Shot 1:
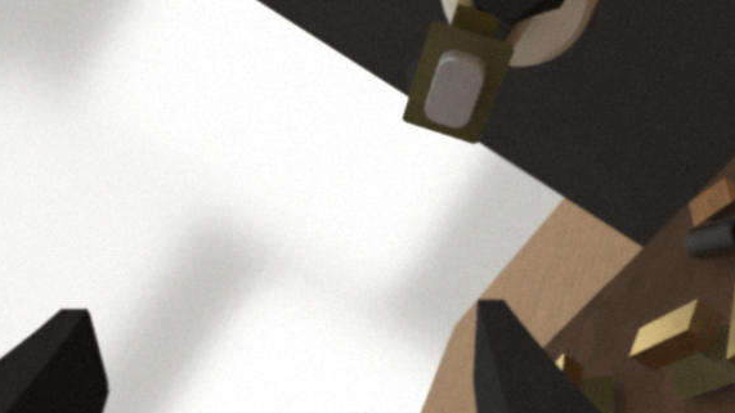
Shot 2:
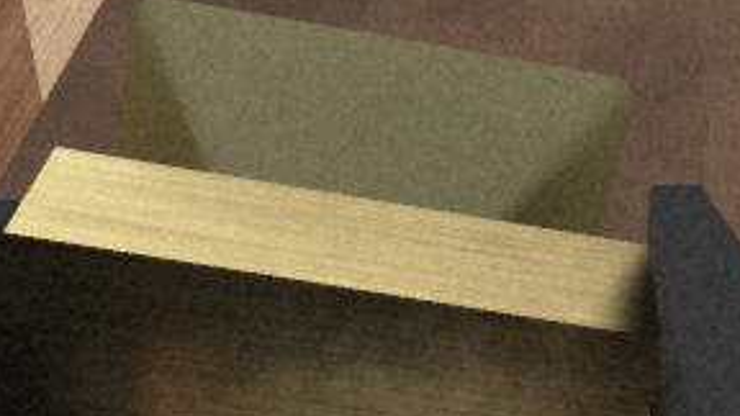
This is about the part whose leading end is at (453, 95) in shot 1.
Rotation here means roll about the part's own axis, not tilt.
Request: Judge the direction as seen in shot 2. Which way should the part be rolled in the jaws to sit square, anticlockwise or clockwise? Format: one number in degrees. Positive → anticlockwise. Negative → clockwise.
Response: 12
